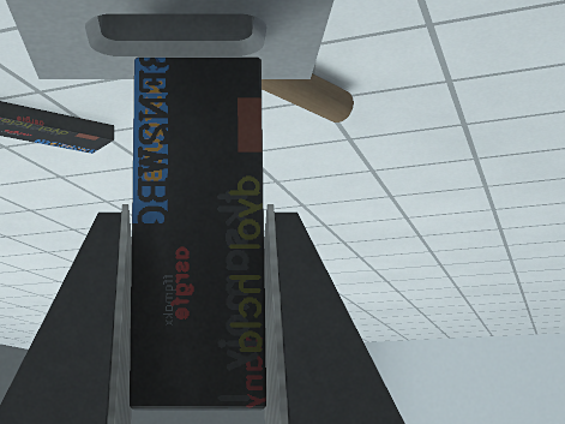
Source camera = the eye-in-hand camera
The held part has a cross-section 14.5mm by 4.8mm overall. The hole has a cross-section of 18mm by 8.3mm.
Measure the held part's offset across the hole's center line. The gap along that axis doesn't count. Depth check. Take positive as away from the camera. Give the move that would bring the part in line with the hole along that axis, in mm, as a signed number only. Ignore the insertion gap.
-1
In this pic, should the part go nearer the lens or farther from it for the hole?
Nearer
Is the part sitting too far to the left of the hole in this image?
No
